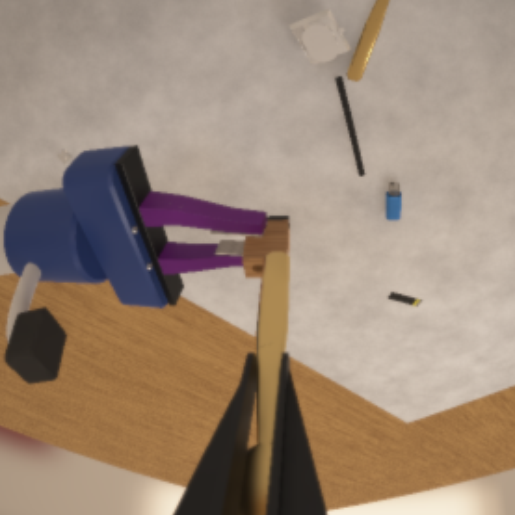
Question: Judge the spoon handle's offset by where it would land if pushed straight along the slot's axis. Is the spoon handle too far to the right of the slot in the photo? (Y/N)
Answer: Y

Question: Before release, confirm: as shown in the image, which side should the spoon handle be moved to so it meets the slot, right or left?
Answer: Left

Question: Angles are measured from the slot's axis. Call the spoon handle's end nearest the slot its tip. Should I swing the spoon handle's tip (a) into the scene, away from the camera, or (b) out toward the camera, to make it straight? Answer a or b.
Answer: b

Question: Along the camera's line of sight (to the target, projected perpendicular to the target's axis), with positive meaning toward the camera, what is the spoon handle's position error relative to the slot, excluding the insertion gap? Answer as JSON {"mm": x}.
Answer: {"mm": 12.3}

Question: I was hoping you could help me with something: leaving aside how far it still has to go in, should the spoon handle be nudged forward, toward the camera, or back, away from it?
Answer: back

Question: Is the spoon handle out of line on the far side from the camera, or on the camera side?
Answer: On the camera side, 12.3 mm.
